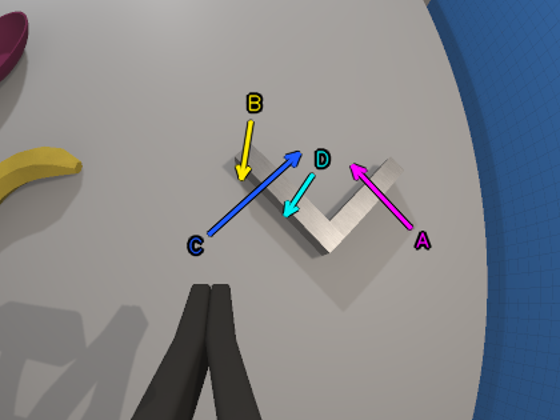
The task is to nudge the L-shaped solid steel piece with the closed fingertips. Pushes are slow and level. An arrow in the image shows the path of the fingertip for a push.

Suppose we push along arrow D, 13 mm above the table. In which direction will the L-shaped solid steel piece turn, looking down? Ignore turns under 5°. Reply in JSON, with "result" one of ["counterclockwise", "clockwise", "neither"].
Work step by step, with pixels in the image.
The push goes from (312, 175) to (286, 214).
In the image, it goes mostly down.
The center of mass is at (323, 198).
The push's line passes left of the center of mass.
Pushing down, left of the center of mass, turns it counterclockwise.
Answer: {"result": "counterclockwise"}
